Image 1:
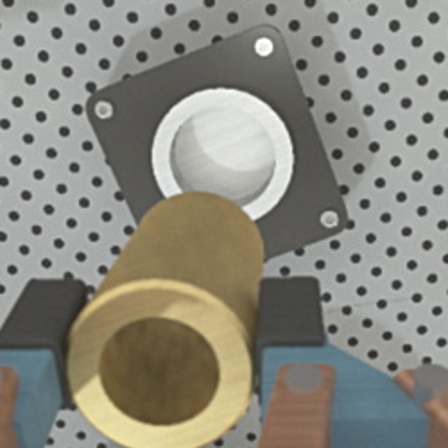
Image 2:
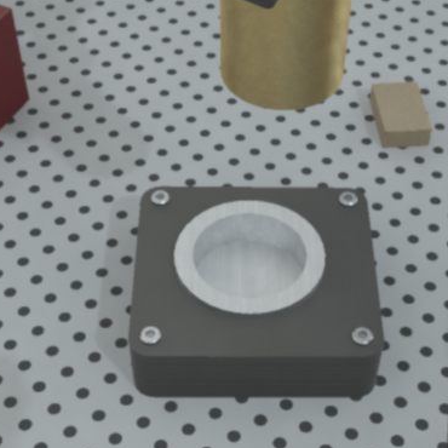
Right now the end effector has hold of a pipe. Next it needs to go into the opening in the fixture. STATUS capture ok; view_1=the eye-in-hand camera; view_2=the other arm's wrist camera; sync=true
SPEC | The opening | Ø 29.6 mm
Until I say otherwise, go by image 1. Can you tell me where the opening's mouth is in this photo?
[222, 159]
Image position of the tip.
[198, 254]
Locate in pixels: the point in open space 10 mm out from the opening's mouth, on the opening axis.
[219, 167]
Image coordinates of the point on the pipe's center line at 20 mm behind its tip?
[184, 295]
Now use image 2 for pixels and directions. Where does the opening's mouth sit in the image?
[249, 254]
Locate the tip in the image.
[281, 70]
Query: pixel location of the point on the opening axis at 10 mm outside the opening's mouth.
[250, 227]
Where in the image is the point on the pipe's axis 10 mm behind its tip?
[284, 30]
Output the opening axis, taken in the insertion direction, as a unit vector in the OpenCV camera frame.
[-0.02, 0.65, 0.76]
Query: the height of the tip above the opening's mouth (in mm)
60.7 mm
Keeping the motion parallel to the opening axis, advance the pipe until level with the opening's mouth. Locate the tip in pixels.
[271, 261]
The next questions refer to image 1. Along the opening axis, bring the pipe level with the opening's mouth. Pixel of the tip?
[222, 180]
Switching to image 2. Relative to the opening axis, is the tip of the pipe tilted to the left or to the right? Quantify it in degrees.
0 degrees
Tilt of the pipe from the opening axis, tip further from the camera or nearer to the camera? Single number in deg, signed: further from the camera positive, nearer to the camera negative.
0
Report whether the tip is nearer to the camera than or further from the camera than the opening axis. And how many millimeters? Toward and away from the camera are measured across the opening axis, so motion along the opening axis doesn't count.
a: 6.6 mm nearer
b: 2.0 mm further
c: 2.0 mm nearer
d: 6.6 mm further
c
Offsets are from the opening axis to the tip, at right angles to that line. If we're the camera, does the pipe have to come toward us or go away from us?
away from us
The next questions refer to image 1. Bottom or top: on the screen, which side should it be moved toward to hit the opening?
top
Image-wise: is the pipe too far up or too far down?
Too far down
